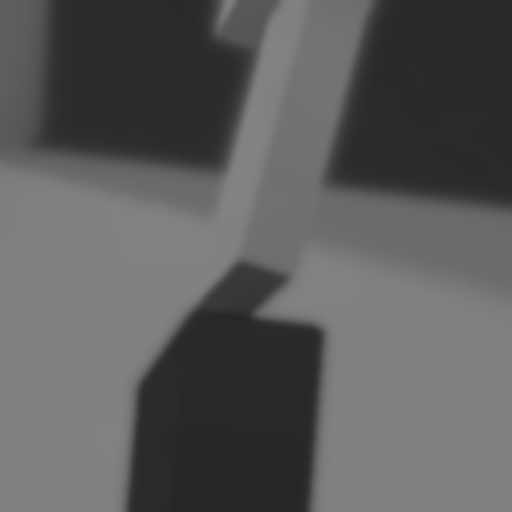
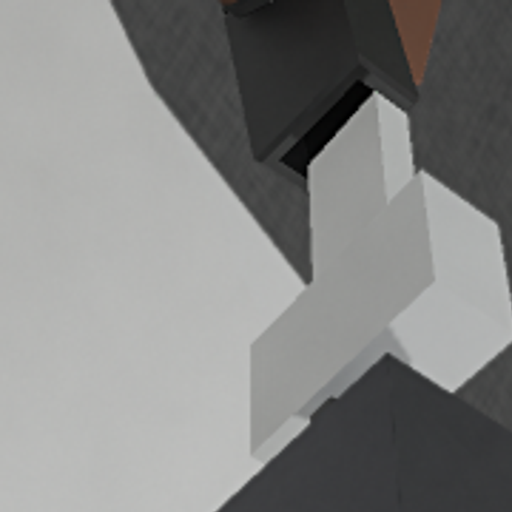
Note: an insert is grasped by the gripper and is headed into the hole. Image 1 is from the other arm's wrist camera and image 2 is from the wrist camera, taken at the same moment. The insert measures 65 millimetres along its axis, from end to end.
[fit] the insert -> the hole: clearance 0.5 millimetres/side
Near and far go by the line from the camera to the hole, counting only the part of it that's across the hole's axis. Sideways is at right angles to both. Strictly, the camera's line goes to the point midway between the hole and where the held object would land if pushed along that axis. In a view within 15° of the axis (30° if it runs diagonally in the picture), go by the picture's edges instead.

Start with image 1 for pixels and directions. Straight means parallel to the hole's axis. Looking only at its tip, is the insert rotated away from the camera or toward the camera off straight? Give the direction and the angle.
Toward the camera, 3°
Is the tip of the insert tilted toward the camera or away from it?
toward
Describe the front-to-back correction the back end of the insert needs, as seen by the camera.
Leaning toward the camera
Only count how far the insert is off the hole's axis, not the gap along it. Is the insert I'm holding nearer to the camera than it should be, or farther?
It's nearer than it should be.
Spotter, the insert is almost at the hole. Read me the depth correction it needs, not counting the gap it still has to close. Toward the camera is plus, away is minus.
-1.5 mm
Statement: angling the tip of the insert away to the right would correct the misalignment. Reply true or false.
true
